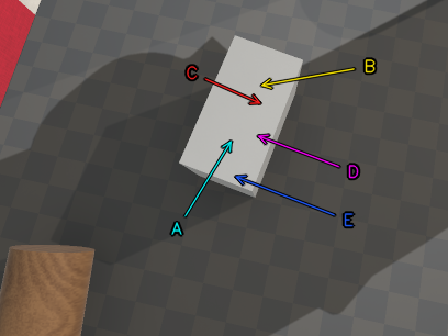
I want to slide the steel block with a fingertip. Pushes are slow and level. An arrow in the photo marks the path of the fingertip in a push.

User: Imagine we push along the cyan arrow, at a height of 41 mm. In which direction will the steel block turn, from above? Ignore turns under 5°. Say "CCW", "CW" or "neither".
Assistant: neither

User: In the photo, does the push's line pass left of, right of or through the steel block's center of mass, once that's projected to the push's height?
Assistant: Through it

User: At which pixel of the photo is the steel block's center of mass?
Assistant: [245, 123]

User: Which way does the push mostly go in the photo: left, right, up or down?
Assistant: up

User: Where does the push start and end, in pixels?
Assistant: From [185, 216] to [230, 141]
